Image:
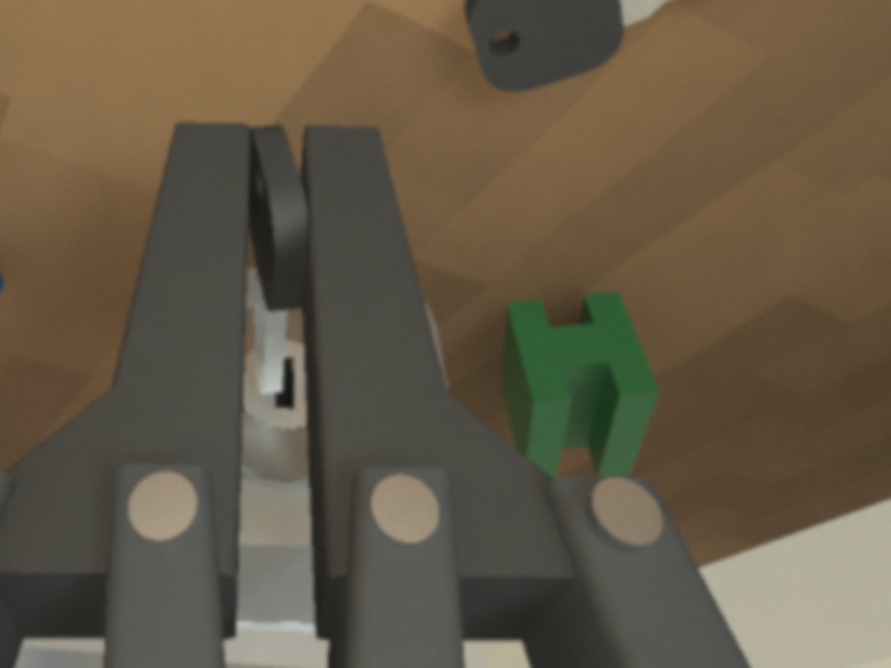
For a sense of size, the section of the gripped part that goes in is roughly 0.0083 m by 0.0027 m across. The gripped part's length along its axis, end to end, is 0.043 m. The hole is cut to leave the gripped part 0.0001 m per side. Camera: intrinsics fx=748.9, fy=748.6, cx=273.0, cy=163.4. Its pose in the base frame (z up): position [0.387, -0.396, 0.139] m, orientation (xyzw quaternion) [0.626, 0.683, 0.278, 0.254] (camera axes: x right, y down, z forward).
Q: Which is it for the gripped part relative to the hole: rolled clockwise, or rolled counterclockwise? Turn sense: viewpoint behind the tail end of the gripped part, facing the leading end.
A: Counterclockwise
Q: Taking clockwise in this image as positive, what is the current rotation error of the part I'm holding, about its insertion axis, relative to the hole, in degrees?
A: -10°
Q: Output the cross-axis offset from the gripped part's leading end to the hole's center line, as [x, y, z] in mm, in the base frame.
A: [0.0, 2.9, -0.4]
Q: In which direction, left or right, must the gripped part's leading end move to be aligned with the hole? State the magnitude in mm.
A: Right, 2.8 mm
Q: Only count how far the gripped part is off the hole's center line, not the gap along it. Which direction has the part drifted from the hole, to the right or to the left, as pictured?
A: It has drifted to the left.
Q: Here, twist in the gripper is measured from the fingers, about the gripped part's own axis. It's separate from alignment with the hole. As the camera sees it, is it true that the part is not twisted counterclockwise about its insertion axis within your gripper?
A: No
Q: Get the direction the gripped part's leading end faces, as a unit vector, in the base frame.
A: [1.00, 0.05, 0.04]
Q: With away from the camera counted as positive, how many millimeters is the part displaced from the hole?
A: -0.9 mm
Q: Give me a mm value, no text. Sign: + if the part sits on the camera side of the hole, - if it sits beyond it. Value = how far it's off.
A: 0.9
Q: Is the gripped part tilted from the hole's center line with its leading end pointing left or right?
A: Right
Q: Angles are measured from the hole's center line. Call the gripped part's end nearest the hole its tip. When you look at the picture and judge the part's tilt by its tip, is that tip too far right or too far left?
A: The tip is too far right.
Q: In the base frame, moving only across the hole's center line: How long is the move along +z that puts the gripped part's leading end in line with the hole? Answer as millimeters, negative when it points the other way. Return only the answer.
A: -0.4
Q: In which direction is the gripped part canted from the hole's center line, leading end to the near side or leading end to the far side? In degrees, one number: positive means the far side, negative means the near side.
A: -2
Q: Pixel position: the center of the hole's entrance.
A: (284, 382)
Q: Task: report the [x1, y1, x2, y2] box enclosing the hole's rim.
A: [274, 356, 294, 409]
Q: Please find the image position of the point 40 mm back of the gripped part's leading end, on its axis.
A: (276, 179)
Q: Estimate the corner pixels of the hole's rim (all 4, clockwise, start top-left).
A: (274, 356), (293, 357), (294, 409), (275, 408)
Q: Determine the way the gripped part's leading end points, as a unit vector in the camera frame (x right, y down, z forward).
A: [-0.03, 0.75, 0.67]
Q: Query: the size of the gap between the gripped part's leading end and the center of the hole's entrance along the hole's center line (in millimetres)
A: 1.4 mm
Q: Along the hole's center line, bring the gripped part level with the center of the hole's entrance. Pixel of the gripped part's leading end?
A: (265, 384)
